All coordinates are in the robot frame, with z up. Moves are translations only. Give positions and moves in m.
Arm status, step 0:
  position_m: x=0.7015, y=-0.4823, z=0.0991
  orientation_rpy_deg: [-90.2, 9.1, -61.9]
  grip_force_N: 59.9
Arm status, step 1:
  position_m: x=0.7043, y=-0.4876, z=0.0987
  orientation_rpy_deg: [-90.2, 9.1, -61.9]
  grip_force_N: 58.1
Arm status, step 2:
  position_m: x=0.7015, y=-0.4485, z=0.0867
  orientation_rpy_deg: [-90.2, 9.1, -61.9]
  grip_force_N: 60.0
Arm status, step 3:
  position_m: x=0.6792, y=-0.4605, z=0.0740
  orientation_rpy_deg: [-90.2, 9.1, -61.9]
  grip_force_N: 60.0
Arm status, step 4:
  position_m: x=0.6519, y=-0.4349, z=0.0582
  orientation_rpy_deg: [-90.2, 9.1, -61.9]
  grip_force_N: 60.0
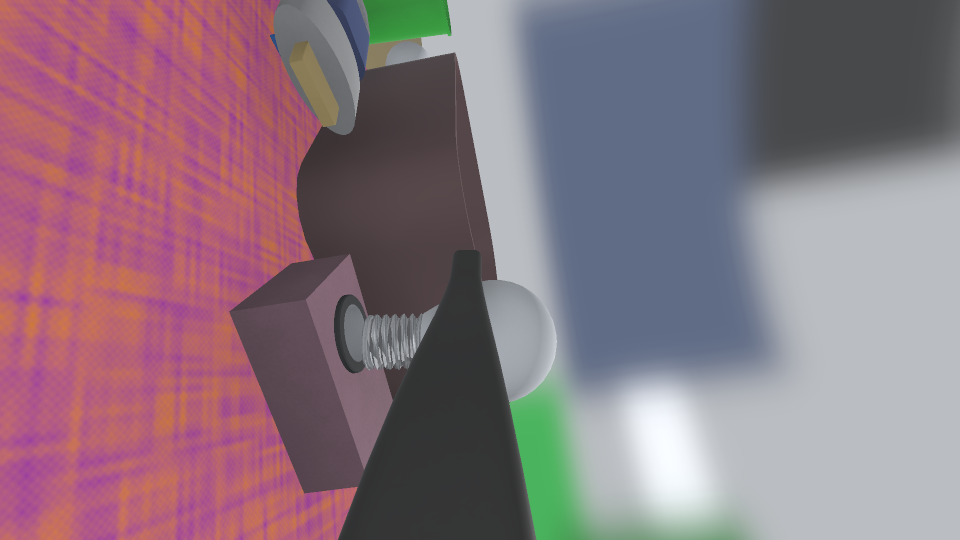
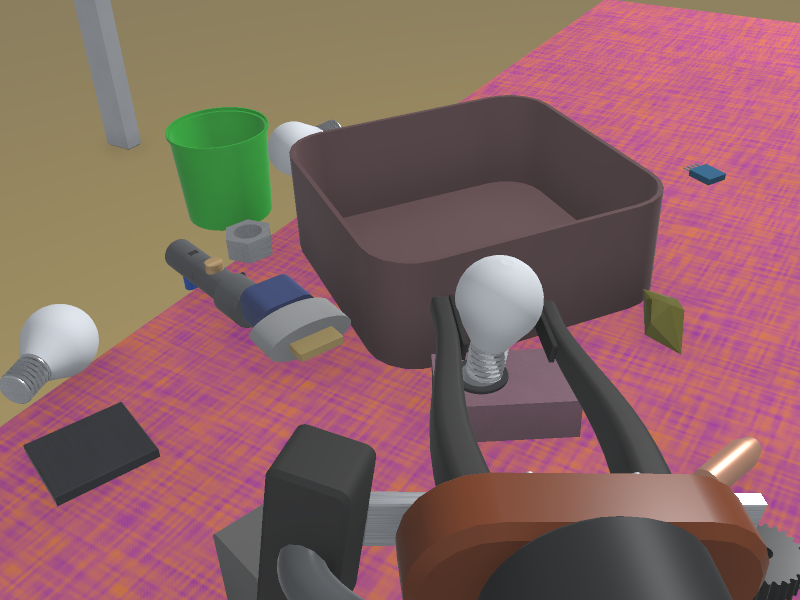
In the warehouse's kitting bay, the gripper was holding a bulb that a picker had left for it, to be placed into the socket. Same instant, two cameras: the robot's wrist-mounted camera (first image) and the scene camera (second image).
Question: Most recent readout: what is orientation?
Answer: [-90.2, 9.1, -61.9]
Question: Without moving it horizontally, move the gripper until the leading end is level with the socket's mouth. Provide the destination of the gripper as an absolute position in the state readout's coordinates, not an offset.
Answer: x=0.6519, y=-0.4349, z=0.0528
